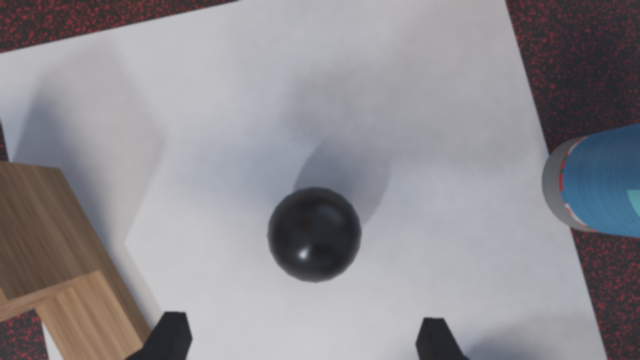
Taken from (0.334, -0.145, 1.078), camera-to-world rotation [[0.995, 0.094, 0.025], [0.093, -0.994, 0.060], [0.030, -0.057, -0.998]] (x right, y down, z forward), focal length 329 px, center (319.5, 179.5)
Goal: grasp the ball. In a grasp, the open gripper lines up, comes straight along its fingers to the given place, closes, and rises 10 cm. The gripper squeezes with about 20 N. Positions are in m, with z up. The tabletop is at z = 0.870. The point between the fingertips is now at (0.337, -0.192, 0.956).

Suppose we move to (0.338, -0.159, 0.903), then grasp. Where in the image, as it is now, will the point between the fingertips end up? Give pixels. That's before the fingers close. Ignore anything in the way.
(315, 225)

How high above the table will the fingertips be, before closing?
0.033 m

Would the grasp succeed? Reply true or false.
true
